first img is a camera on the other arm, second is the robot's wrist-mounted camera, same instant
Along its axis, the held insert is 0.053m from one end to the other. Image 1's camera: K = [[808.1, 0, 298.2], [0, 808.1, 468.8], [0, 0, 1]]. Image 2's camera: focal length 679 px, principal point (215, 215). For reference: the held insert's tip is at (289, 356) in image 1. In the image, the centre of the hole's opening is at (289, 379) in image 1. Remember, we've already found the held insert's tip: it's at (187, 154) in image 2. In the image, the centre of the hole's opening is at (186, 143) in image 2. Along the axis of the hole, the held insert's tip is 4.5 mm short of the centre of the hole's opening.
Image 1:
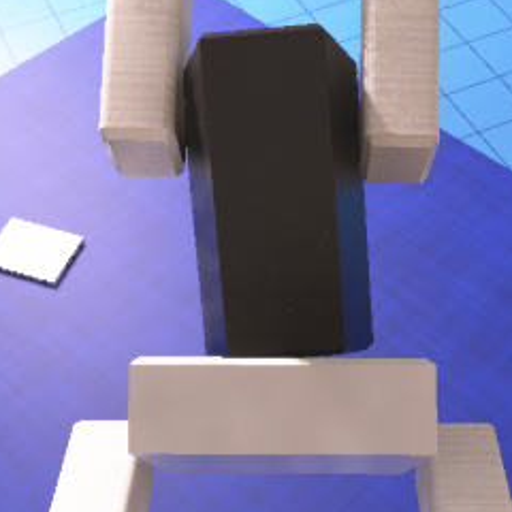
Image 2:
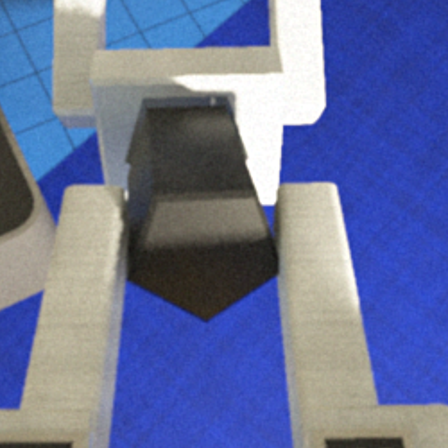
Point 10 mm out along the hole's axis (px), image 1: (289, 327)
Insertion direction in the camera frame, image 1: [0.00, 1.00, -0.08]
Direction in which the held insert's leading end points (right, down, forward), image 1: [0.08, 0.98, 0.17]
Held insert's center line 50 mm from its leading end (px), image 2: (205, 249)
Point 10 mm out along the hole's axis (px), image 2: (187, 166)
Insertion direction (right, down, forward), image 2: [-0.03, -0.67, 0.74]
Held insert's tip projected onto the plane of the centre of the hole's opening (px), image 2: (187, 144)
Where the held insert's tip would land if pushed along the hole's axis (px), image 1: (289, 379)

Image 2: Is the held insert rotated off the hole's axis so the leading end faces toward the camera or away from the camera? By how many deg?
Away, 14 deg

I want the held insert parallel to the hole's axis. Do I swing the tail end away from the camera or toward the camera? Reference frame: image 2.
Away

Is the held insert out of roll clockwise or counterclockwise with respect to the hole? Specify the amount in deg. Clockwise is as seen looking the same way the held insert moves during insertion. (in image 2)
Clockwise, 2 deg

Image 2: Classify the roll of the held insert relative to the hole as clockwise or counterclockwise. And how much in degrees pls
Clockwise, 2 deg

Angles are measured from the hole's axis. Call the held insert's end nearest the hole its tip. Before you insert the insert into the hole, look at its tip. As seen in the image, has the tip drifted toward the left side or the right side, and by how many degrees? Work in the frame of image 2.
The left side, 4 degrees

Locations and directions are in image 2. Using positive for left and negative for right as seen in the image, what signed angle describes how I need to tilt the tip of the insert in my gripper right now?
-4°

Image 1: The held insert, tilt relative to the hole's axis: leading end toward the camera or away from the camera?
Away

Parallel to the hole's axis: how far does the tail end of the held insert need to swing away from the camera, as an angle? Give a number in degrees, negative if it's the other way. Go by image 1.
+14
